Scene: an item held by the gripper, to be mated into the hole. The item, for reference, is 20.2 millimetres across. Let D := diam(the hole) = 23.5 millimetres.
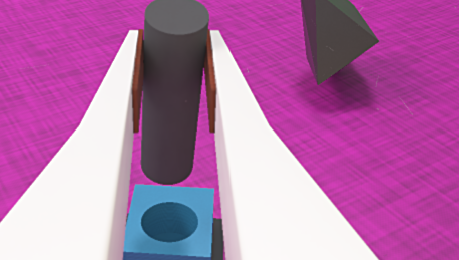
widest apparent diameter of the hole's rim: 57 px
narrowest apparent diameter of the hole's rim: 40 px
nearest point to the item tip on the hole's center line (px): [169, 163]
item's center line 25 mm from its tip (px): [170, 118]
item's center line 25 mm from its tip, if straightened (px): [166, 109]

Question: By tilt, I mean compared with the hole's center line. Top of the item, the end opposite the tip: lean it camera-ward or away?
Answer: Away

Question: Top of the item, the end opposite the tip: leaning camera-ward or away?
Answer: Camera-ward
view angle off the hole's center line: 47 deg
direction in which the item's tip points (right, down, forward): [-0.05, 0.76, 0.65]

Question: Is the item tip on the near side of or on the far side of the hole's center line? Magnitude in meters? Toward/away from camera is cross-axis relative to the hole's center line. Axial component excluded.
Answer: 0.000 m
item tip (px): [167, 163]
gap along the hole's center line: 0.029 m

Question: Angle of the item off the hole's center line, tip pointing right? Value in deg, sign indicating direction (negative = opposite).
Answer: -3

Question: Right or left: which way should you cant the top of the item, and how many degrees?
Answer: Left, 3 degrees
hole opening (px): [169, 221]
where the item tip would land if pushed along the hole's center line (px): [167, 221]
